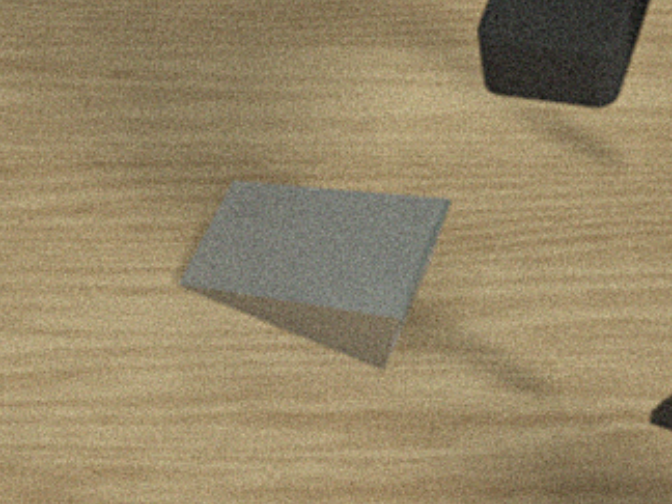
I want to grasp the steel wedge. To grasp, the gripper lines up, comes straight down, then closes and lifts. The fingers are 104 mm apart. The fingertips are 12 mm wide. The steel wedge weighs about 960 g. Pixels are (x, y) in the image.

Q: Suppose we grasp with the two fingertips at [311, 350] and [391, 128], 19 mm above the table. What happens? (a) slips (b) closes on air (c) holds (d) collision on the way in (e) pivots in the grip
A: c
